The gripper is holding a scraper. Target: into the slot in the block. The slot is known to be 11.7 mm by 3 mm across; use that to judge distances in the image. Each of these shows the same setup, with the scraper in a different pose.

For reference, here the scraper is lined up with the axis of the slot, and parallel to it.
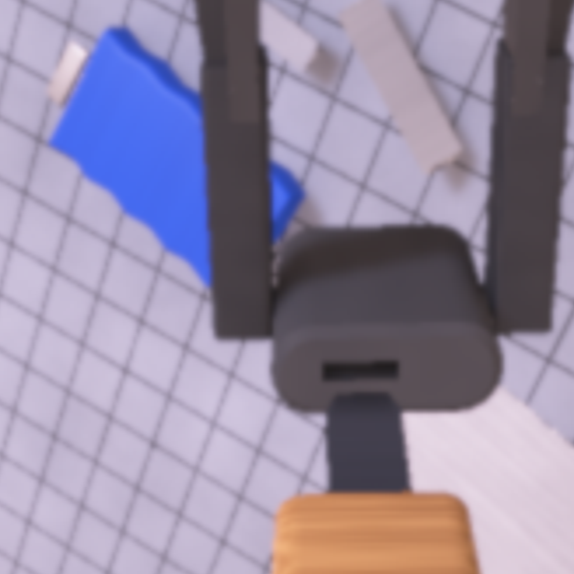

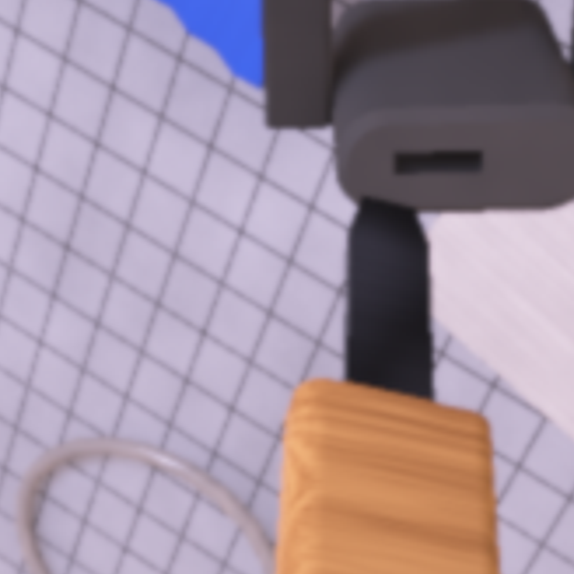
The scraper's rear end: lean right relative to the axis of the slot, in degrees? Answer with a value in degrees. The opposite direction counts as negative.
-4
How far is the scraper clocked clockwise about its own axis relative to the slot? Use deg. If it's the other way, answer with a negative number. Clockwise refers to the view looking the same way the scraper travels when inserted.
16
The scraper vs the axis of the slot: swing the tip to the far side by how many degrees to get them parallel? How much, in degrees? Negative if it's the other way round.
12
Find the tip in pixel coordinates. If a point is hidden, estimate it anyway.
[388, 204]
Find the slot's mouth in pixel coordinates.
[438, 162]

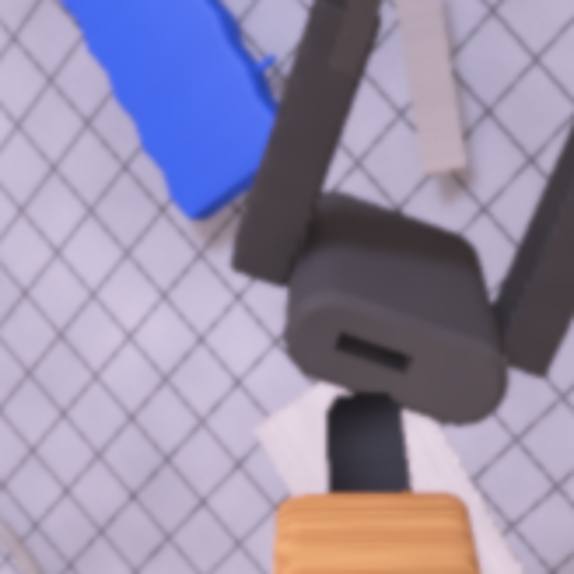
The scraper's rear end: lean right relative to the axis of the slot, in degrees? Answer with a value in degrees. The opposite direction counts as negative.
1
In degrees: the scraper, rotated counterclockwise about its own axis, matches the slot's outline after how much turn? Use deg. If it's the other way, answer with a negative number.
-21
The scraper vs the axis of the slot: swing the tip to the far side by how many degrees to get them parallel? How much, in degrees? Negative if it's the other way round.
-1
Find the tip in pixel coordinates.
[362, 395]
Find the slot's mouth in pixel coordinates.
[373, 353]

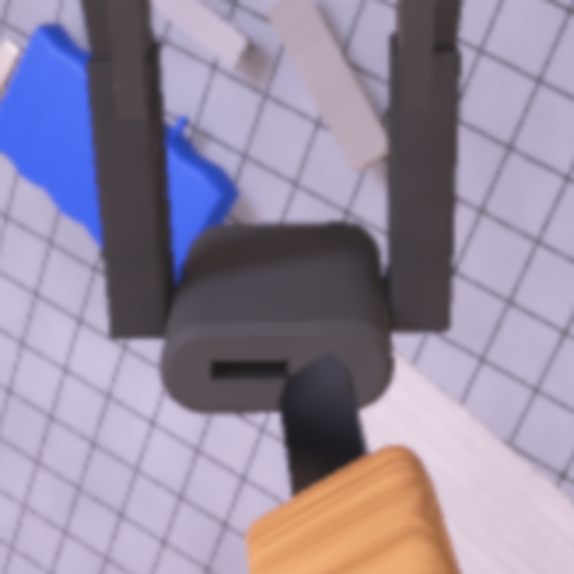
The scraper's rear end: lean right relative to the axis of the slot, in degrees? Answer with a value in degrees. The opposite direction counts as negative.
5
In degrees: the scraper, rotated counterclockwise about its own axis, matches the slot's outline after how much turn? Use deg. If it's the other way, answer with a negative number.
-30
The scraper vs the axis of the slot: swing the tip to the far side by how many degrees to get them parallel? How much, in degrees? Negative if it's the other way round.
3
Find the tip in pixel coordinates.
[309, 366]
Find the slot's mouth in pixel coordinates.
[249, 369]
